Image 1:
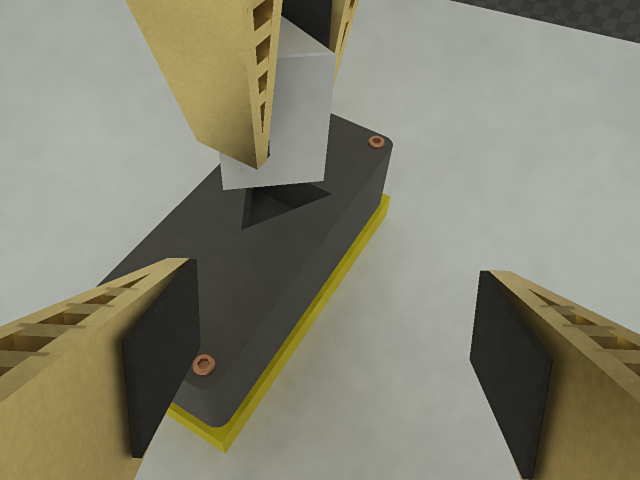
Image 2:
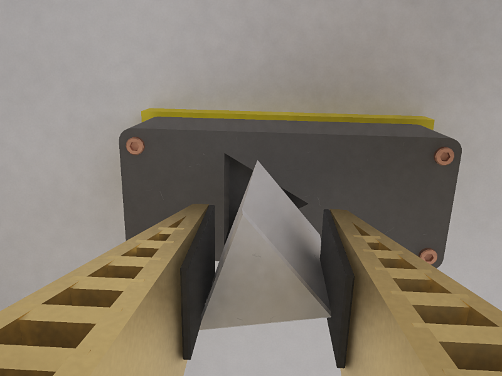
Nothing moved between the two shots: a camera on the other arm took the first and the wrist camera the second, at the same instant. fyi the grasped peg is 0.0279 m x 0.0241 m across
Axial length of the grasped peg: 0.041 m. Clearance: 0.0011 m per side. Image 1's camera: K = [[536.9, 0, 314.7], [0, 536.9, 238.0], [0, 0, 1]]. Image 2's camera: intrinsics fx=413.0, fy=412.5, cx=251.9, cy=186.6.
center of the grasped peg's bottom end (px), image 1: (270, 166)
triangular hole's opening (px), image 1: (274, 191)
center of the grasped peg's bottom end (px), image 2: (266, 214)
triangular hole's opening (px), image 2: (252, 201)
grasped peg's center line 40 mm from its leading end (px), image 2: (257, 286)
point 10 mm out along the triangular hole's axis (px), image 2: (250, 212)
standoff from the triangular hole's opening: 17 mm
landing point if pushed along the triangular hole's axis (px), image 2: (267, 196)
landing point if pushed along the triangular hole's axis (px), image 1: (271, 204)
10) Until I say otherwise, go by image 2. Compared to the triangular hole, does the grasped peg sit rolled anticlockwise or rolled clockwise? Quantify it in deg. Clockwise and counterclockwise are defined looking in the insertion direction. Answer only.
clockwise, 19 deg
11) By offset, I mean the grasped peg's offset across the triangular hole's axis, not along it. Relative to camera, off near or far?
Near
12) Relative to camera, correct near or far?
Far
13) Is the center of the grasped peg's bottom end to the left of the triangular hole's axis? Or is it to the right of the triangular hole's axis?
right
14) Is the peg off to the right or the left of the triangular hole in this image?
The right
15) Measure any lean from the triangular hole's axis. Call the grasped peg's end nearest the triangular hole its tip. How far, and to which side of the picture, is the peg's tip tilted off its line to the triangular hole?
2° to the right
